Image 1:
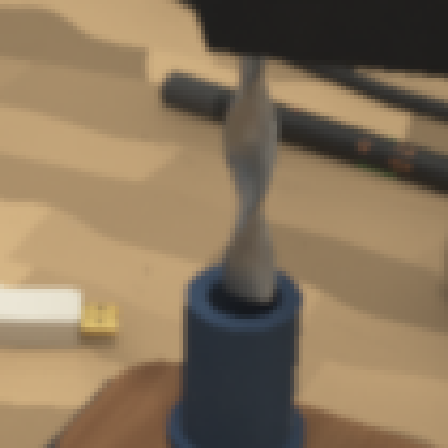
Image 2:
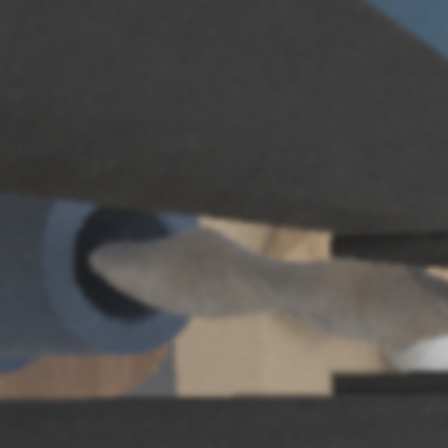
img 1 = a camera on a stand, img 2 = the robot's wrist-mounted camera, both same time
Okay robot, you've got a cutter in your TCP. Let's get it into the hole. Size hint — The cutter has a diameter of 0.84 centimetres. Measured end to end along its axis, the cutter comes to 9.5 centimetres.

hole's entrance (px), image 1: (243,295)
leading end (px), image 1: (248,292)
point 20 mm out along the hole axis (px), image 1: (249,183)
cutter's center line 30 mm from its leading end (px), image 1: (250,106)
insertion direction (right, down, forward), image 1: [-0.05, 0.79, 0.61]
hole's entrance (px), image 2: (127,259)
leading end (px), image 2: (126,261)
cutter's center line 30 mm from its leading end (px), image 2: (363,292)
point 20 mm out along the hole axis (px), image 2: (261,251)
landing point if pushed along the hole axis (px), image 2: (122,262)
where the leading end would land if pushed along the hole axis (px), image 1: (247,295)
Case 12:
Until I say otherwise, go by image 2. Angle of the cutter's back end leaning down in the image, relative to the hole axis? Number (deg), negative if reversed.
7
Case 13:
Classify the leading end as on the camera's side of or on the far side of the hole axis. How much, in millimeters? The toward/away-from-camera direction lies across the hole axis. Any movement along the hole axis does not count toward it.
camera's side, 0.6 mm
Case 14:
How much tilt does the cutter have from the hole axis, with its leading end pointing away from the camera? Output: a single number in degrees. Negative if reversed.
-6
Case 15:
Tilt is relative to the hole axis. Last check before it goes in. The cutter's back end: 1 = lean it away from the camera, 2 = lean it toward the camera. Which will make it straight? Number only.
2
